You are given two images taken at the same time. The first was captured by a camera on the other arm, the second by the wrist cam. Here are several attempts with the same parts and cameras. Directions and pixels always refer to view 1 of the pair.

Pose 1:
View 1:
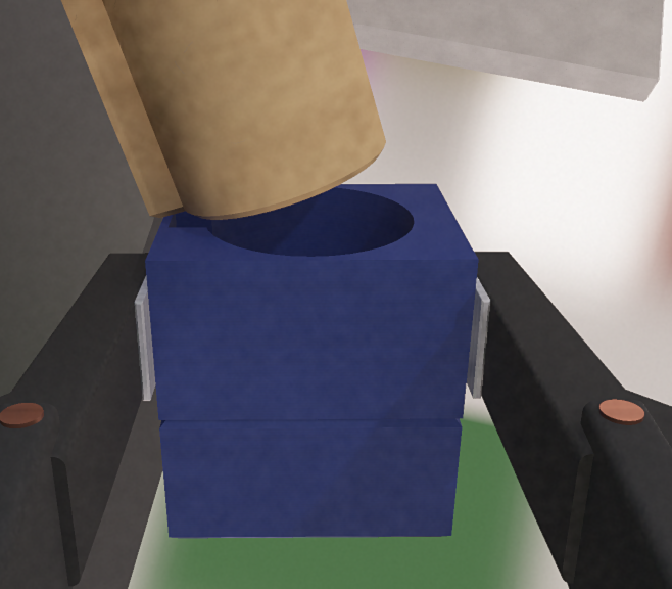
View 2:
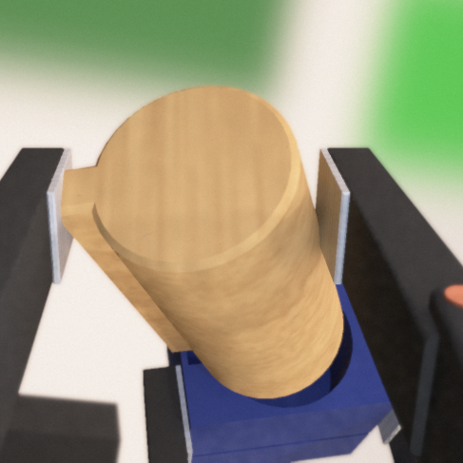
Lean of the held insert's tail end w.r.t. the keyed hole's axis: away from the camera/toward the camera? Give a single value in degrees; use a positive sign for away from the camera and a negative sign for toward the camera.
+1.3

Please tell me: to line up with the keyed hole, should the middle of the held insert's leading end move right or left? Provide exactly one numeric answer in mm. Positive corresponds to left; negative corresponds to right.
-4.1
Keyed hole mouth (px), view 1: (309, 217)

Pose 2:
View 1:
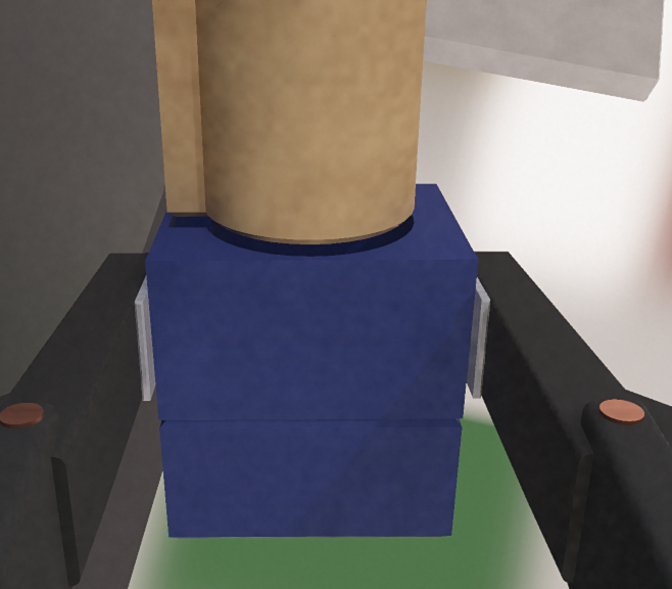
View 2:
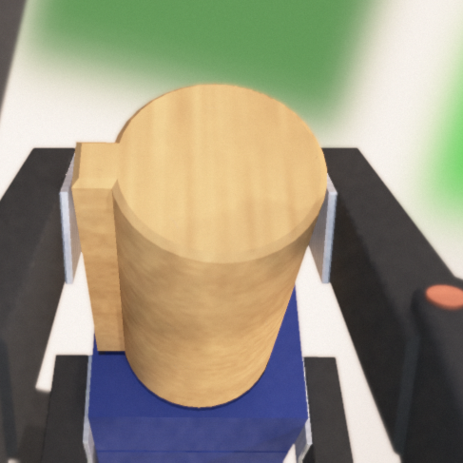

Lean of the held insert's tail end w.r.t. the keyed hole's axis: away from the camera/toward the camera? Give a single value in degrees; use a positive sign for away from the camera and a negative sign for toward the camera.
0.0

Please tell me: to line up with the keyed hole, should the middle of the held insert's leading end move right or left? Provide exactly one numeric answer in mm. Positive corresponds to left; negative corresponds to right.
-0.1
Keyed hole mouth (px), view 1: (309, 217)

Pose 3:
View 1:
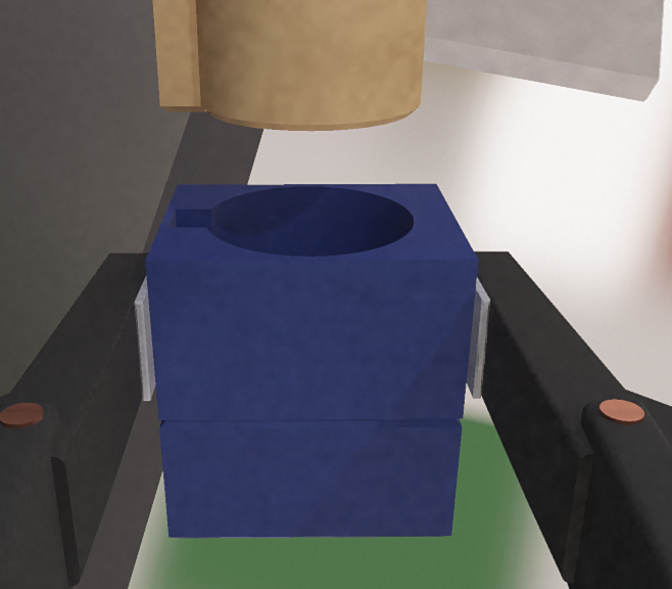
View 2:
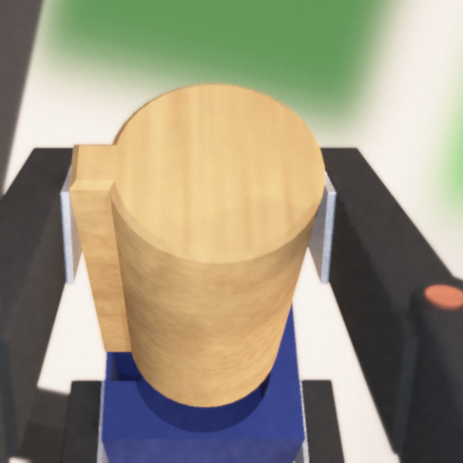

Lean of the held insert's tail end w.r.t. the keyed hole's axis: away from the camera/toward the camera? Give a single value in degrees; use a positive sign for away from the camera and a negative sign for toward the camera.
0.0

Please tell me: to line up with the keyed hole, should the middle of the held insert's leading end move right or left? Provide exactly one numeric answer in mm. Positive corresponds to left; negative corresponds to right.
0.0
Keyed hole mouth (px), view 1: (309, 217)

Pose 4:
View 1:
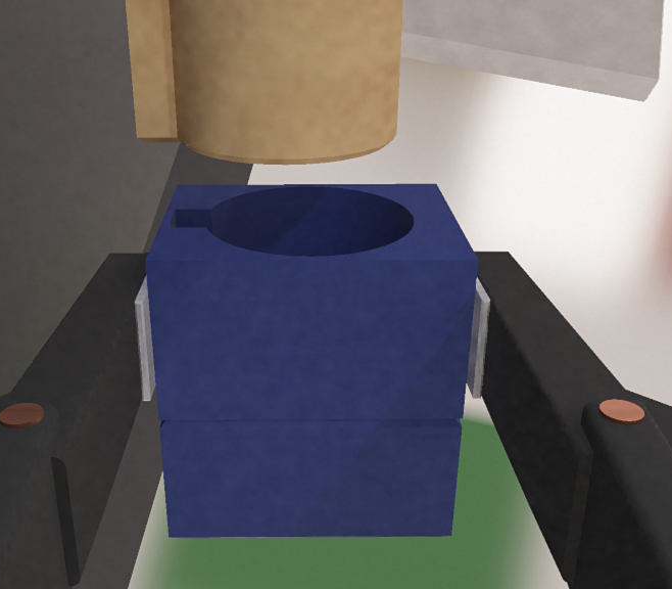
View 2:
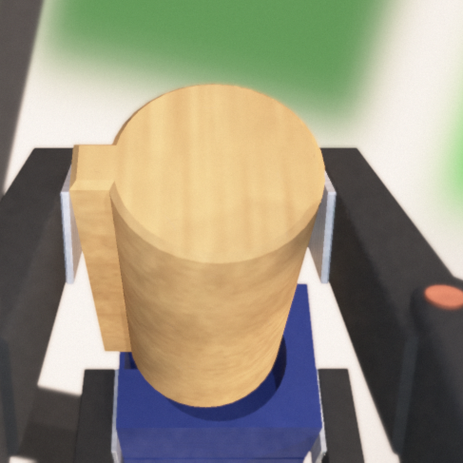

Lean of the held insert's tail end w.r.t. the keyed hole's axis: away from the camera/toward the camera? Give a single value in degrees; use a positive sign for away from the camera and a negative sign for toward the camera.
0.0

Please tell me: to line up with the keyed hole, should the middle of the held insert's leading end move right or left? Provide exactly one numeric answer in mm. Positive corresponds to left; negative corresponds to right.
-3.9
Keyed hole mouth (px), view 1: (309, 217)

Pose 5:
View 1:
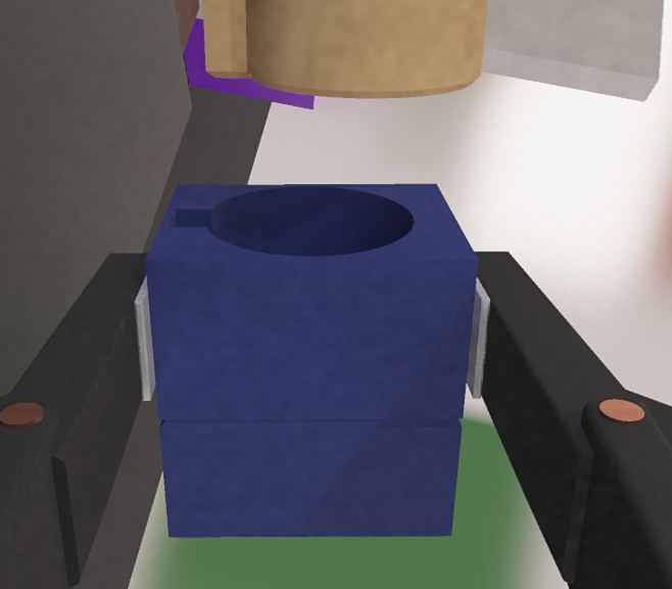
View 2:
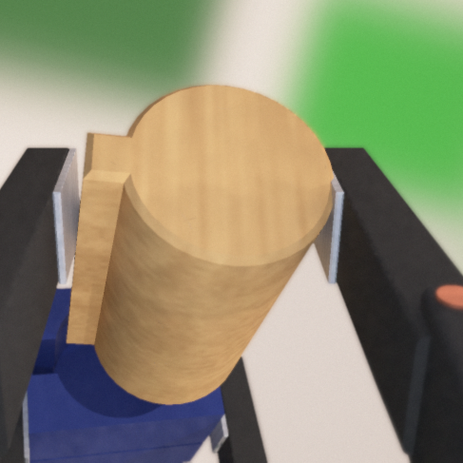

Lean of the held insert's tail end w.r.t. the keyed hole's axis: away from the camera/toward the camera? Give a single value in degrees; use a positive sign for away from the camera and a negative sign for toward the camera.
+0.2

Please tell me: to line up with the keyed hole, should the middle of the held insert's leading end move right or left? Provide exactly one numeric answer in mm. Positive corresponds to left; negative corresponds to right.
+8.5
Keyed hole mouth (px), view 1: (309, 217)
